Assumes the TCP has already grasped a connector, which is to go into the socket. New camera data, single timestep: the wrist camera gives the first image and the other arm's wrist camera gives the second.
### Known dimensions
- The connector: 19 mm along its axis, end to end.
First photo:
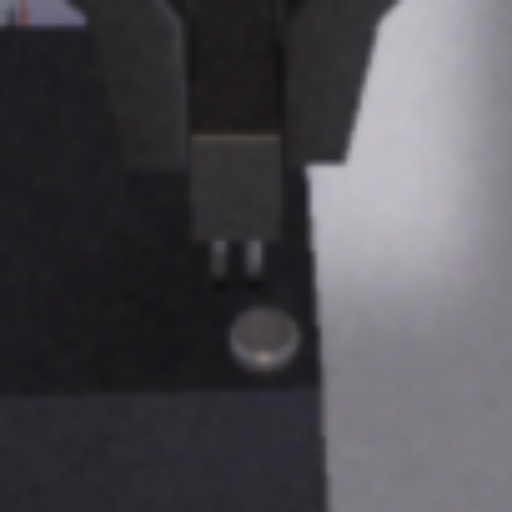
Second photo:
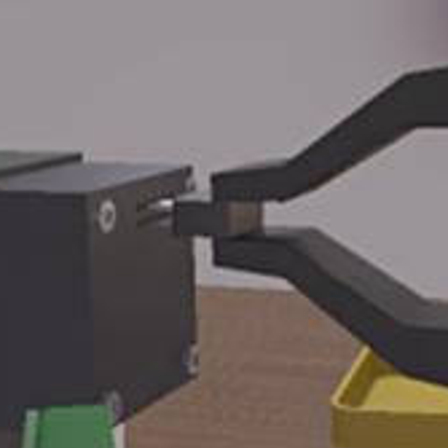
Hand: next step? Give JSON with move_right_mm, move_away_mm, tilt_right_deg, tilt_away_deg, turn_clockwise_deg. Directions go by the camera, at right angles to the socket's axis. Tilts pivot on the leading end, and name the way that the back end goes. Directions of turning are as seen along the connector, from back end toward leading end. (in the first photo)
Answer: {"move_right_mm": 0.0, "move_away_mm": 0.1, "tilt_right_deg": 0, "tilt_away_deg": 0, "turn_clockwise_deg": 0}
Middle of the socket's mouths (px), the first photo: (236, 220)
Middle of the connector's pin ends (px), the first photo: (236, 206)
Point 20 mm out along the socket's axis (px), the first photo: (235, 71)
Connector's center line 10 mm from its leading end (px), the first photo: (235, 134)
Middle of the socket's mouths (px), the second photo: (155, 210)
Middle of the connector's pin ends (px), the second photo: (164, 210)
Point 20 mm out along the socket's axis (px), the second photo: (240, 213)
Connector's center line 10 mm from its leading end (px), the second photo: (206, 212)
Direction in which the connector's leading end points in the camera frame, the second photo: [-0.94, -0.04, 0.33]
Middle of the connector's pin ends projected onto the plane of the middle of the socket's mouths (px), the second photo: (156, 210)
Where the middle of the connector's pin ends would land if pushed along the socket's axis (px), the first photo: (236, 221)
